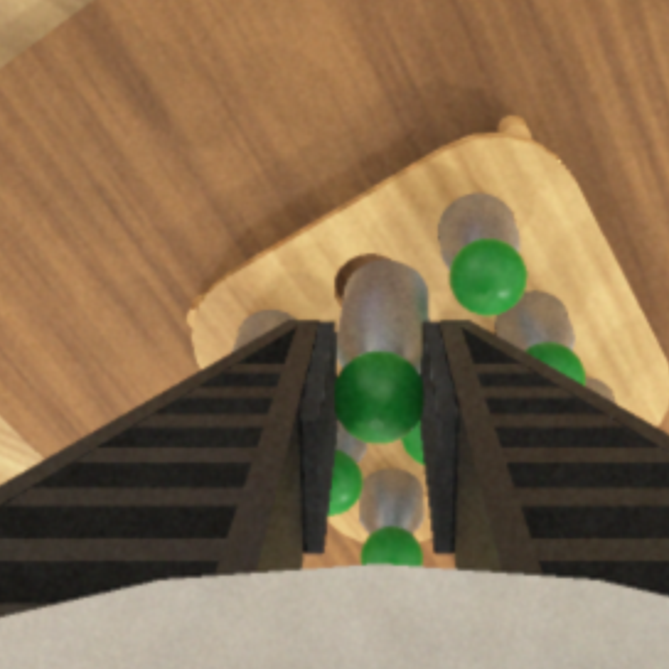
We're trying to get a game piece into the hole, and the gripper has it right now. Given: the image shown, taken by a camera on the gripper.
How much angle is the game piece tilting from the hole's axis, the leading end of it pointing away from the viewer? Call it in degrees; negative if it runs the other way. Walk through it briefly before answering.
If it were straight, the game piece would be seen about 27° from end-on
It's seen about 28° from end-on
Its rear end leans 28 - 27 = 1° away from the viewer, so its leading end points toward the viewer
=> -1
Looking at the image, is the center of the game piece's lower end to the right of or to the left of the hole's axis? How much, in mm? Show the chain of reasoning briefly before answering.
Leading end at (386, 297), hole at (370, 288)
Gap along the axis ≈ 19.2 mm
Pushed straight in, it lands at (386, 249)
Its miss has a component of 15.1 px to the right
Scale that way ≈ 5.39 px/mm
Offset = 15.1 / 5.39 = 2.8 mm
=> 2.8 mm right
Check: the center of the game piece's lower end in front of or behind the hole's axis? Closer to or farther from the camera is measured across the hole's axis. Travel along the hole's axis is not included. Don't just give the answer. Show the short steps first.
Leading end at (386, 297), hole at (370, 288)
Gap along the axis ≈ 19.2 mm
Pushed straight in, it lands at (386, 249)
Its miss has a component of 39.2 px toward the viewer
Scale that way ≈ 4.9 px/mm
Offset = 39.2 / 4.9 = 8.0 mm
=> in front
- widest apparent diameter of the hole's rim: 75 px
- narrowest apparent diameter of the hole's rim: 67 px
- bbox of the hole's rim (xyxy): [333, 253, 408, 320]
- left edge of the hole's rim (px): (333, 287)
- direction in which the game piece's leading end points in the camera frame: [0.04, -0.52, 0.85]
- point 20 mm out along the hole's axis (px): (368, 341)
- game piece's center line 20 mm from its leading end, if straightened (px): (386, 361)
